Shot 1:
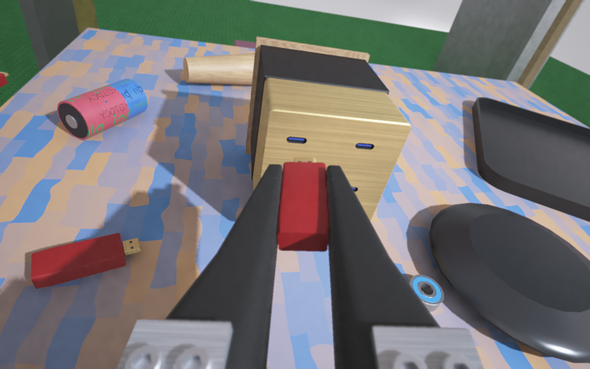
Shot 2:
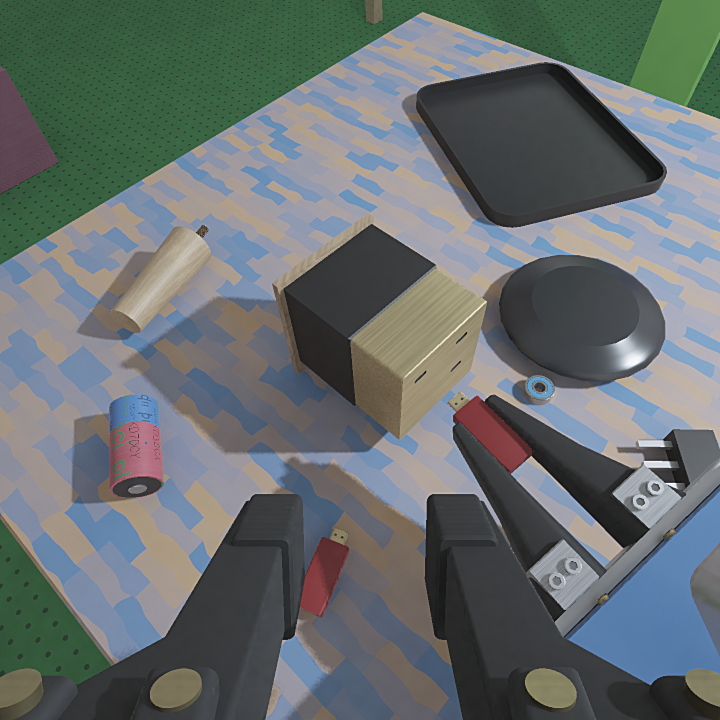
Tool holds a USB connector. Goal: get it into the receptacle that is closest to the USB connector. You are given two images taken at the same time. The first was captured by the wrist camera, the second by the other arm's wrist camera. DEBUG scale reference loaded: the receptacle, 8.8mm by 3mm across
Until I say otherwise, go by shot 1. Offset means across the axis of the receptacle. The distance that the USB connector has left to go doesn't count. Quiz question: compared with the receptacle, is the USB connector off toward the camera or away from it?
Toward it

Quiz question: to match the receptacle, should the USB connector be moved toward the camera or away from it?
Away from it

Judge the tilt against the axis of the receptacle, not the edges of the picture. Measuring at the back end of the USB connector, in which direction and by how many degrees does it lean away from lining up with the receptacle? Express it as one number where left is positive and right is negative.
+8°

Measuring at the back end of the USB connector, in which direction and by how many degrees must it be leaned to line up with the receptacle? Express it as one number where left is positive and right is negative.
-8°

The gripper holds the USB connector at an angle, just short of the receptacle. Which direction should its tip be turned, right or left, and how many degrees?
Left, 8 degrees

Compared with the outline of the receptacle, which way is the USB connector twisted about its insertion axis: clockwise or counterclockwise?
It's twisted counterclockwise.

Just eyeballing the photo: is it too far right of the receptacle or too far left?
It's too far right.

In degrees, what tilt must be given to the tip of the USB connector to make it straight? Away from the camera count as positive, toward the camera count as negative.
-2°
